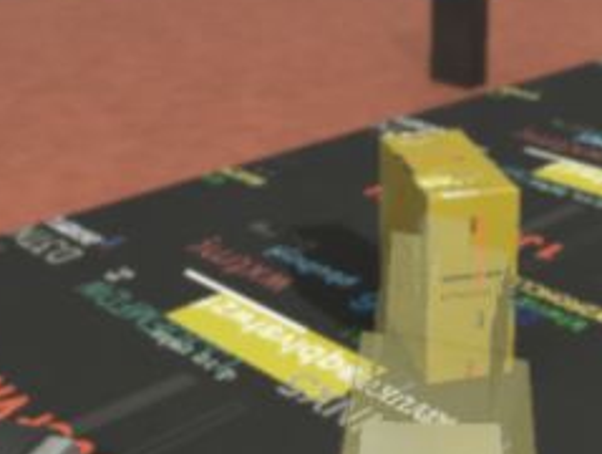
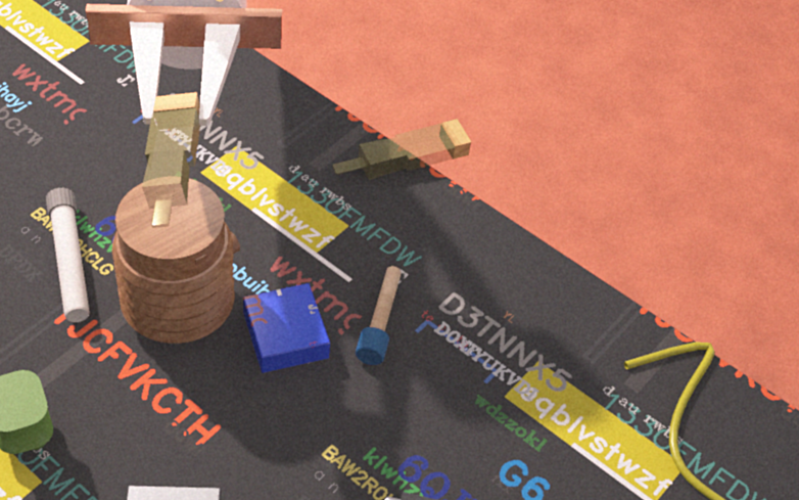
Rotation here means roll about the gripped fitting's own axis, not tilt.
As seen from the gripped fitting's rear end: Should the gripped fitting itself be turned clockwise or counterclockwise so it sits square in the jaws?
Counterclockwise
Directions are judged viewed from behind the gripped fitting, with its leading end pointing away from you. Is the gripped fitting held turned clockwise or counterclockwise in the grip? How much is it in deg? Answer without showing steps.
11 degrees clockwise
